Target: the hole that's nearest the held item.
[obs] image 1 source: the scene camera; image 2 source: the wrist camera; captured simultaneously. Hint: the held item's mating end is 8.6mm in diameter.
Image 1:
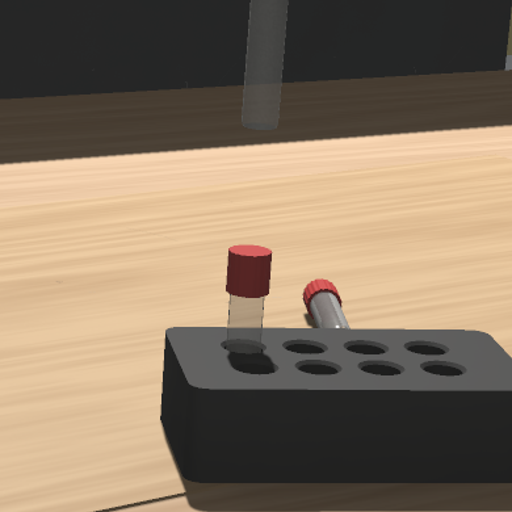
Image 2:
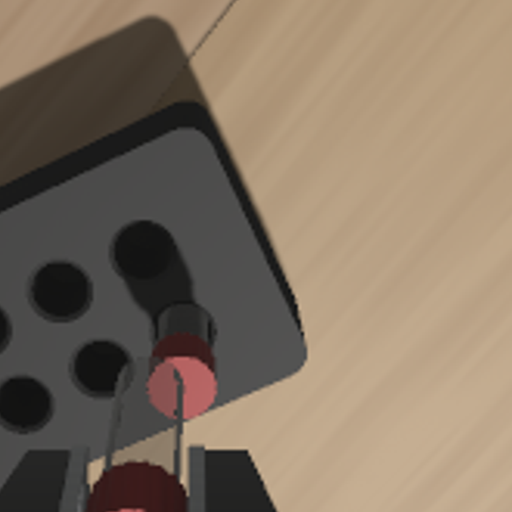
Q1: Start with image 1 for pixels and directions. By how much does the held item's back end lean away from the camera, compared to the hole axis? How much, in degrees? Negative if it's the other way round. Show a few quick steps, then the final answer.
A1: If it were straight, the held item would be seen about 78° from end-on
It's seen about 78° from end-on
Its back end leans 78 - 78 = 0°
=> 0
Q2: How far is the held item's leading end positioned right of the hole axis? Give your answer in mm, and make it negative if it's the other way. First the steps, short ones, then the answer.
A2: Tip at (259, 126), hole at (254, 366)
Gap along the axis ≈ 58.8 mm
Pushed straight in, it lands at (242, 365)
Its miss has a component of 12.5 px left
Scale that way ≈ 4.15 px/mm
Offset = 12.5 / 4.15 = 3.0 mm
=> -3.0
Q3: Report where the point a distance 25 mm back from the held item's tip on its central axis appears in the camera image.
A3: (267, 19)
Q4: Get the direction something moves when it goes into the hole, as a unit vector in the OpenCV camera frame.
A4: [-0.06, 0.96, 0.29]
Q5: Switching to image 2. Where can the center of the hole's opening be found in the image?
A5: (142, 253)
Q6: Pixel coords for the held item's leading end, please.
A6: (150, 385)
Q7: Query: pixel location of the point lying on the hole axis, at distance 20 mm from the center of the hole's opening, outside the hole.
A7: (138, 291)
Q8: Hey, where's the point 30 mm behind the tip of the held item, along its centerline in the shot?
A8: (140, 491)
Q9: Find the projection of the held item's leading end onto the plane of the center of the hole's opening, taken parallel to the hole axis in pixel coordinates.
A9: (160, 249)
